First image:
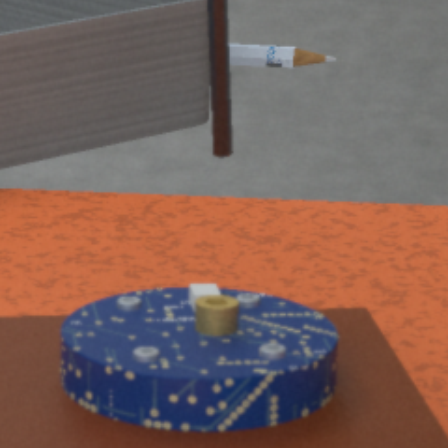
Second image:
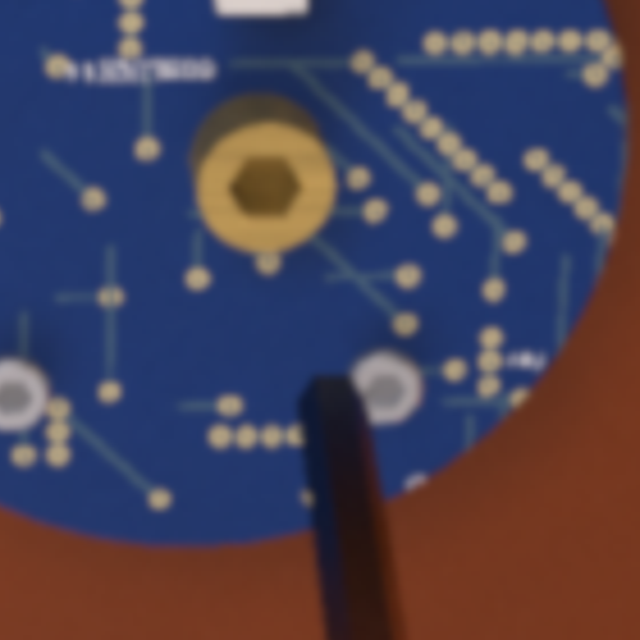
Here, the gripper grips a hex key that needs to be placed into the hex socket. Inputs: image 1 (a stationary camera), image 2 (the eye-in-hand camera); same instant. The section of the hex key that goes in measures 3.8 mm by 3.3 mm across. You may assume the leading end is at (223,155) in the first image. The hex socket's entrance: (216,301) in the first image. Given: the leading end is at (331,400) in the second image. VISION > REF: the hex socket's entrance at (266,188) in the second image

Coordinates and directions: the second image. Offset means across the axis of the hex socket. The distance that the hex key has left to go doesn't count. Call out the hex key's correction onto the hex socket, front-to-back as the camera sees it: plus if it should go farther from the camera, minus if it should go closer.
-1 mm

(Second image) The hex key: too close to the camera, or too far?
Too far

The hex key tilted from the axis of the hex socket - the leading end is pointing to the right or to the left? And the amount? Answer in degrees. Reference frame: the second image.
3.3° right

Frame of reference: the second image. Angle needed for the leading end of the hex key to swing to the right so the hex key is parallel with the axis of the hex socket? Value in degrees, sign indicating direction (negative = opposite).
-3.3

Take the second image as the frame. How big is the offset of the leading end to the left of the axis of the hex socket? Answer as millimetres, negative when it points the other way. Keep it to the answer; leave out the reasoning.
0
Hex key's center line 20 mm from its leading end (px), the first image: (219,53)
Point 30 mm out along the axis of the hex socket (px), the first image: (220,153)
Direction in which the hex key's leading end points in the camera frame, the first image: [0.08, 0.94, 0.32]
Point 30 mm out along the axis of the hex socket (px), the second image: (324,392)
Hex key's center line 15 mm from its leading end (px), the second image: (350,528)
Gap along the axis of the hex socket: 30 mm
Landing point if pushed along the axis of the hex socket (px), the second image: (272,196)
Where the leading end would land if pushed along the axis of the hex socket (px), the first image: (219,302)

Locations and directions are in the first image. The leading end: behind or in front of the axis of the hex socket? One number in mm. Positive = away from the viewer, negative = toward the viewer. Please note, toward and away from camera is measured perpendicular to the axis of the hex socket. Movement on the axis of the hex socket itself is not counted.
0

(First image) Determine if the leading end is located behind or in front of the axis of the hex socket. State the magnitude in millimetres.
0 mm
